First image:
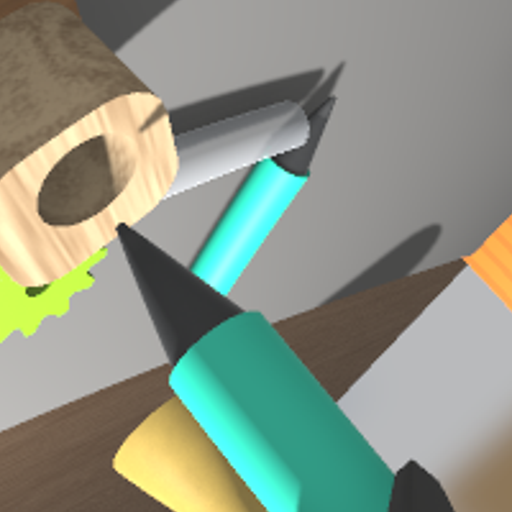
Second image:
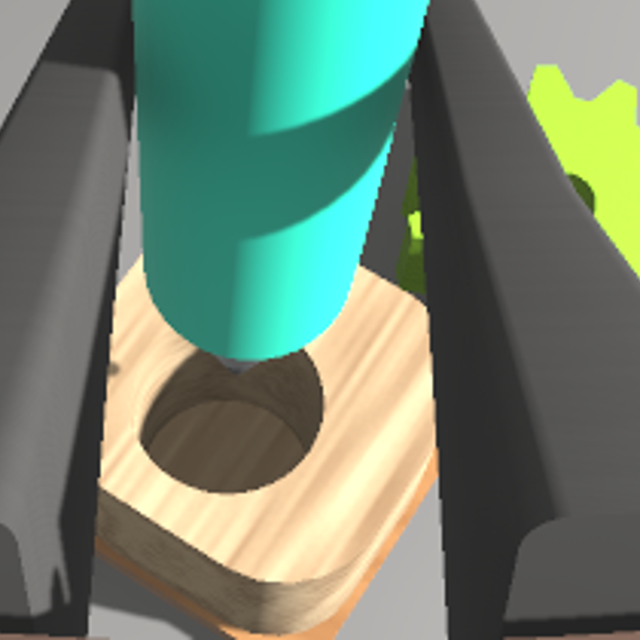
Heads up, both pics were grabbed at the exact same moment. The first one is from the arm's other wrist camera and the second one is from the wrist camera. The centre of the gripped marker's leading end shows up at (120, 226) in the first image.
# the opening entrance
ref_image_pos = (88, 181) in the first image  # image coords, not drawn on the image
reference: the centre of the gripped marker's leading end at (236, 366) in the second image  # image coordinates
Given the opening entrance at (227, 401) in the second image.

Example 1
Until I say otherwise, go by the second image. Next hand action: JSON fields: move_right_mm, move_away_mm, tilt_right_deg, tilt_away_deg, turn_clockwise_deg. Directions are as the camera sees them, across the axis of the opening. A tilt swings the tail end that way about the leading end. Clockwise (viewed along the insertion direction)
{"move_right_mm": -1.0, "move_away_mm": -0.1, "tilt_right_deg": -2, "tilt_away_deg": 1, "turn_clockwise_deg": 0}
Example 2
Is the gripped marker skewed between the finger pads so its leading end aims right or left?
left
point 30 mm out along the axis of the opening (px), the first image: (182, 292)
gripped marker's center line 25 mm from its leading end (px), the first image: (199, 328)
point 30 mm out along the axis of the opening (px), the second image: (228, 304)
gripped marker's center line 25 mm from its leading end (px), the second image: (246, 281)
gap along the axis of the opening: 11.8 mm
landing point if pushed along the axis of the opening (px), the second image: (235, 400)
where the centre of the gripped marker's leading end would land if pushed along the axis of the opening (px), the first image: (86, 185)
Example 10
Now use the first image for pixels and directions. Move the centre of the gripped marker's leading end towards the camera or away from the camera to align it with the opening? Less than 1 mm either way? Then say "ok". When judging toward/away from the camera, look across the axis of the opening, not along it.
ok
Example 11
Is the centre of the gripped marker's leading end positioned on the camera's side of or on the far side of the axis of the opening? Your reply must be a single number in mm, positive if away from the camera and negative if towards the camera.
0.5
